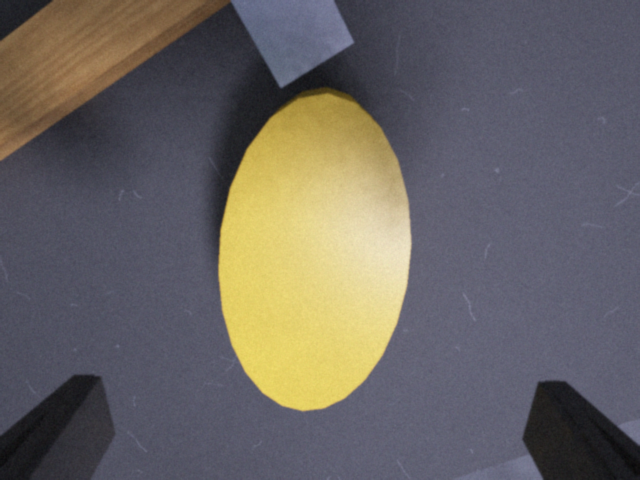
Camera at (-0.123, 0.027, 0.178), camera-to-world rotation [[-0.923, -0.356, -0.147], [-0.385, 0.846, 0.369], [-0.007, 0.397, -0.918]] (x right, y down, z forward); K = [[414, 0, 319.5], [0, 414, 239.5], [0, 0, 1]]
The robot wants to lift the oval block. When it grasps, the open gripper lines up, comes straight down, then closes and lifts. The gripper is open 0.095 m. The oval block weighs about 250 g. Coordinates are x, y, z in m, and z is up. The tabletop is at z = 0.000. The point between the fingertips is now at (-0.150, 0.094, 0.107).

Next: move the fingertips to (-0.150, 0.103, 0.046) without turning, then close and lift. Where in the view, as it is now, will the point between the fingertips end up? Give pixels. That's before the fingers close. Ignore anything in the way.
(312, 298)

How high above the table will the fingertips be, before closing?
0.046 m

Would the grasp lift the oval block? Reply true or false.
false
